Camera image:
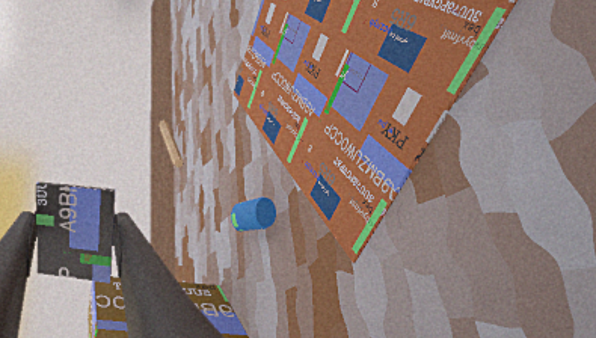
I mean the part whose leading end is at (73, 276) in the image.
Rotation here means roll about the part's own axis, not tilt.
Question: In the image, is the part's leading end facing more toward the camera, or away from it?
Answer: away

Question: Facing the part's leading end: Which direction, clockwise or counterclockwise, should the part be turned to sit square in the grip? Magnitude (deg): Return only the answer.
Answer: clockwise, 11°
